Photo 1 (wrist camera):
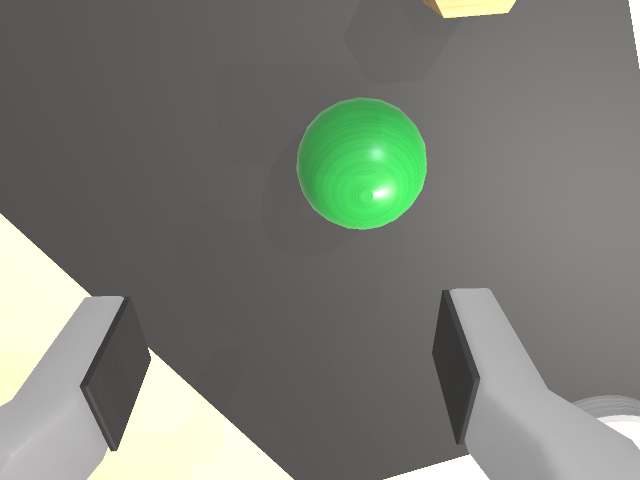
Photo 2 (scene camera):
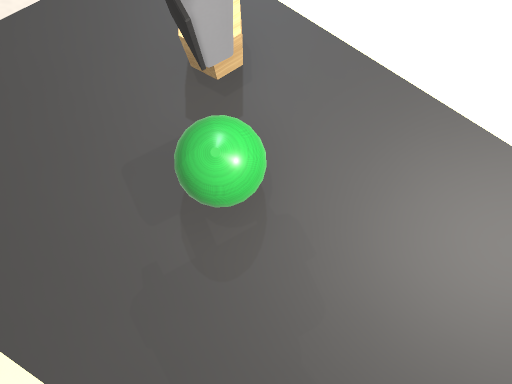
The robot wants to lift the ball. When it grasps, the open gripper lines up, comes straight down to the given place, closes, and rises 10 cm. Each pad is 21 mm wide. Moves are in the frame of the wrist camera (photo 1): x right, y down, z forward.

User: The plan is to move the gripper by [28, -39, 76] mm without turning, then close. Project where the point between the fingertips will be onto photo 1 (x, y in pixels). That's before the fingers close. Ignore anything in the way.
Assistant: [372, 192]

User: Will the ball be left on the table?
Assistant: Yes.
